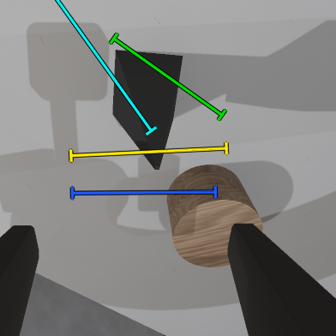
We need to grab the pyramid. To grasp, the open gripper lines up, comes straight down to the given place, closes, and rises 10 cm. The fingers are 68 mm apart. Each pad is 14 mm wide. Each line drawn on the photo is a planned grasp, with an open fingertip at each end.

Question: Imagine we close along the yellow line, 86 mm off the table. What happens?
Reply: It's held firmly, and lifts cleanly.
